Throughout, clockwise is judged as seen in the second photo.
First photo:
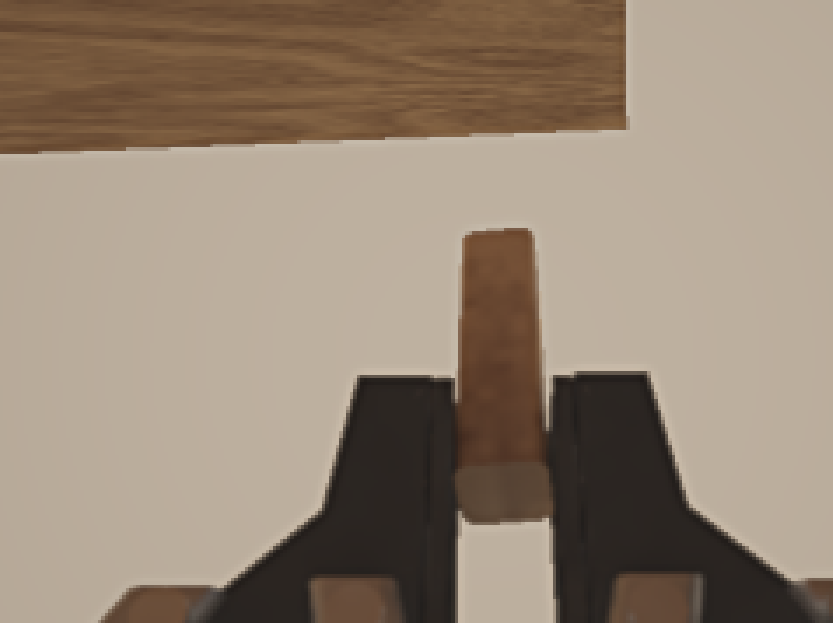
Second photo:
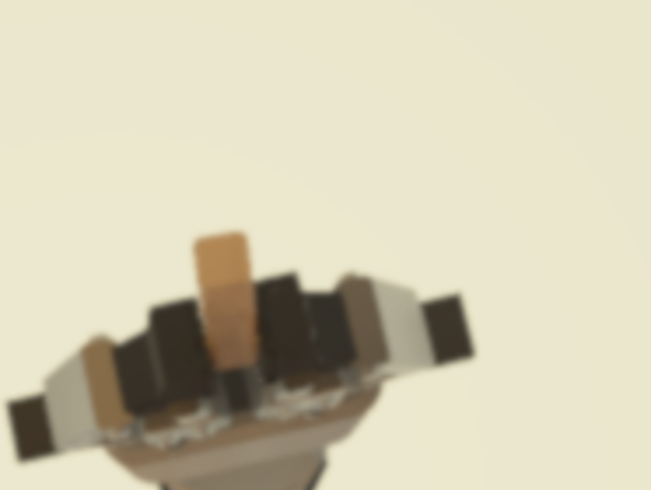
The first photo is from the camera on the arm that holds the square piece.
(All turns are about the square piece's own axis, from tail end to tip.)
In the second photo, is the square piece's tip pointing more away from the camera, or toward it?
toward
